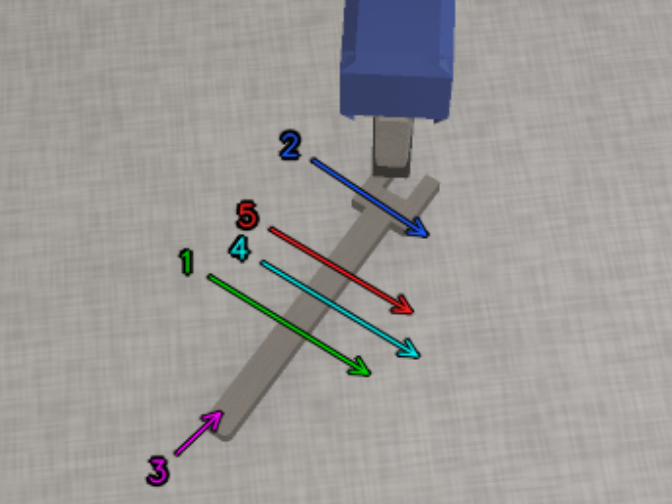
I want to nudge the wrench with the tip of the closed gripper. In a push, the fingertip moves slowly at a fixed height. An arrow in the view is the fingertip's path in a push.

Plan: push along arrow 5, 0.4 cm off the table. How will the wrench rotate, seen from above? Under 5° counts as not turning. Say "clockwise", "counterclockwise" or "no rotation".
clockwise
